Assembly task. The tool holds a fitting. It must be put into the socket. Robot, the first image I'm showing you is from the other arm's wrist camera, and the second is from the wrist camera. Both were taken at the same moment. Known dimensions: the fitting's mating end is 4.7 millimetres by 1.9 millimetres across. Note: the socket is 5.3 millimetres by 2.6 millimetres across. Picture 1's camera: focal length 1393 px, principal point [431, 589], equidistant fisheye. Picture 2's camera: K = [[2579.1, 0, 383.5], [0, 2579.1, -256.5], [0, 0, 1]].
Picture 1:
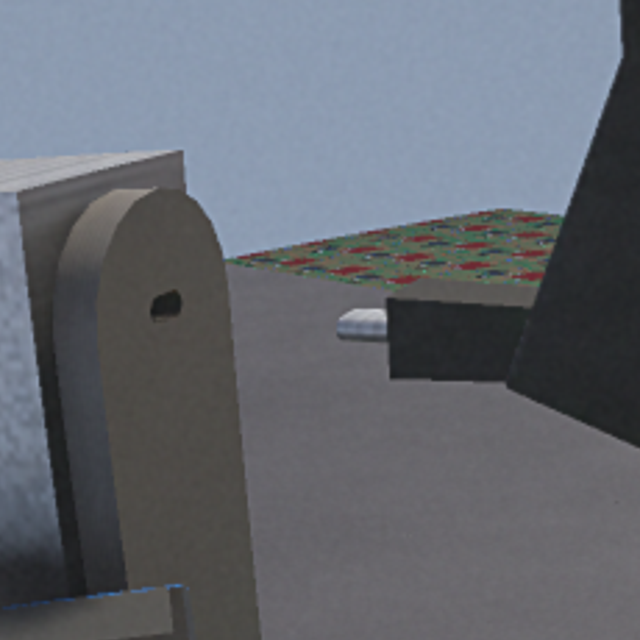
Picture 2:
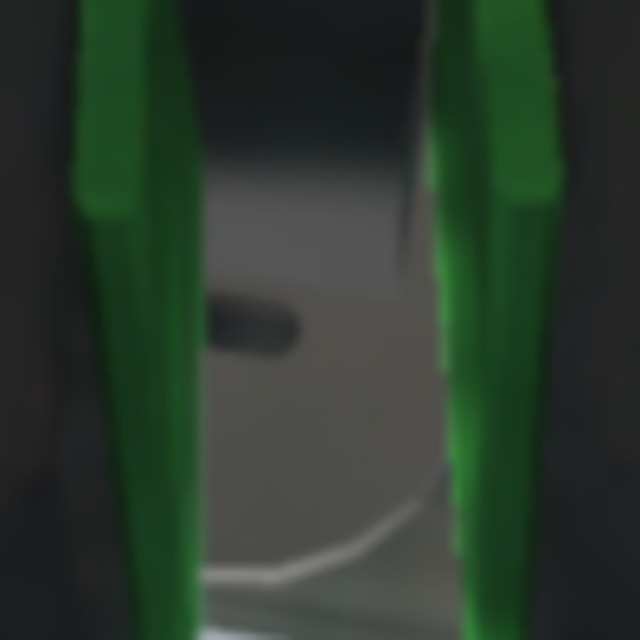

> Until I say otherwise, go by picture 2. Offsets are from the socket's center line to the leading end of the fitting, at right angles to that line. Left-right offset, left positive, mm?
-3.4 mm
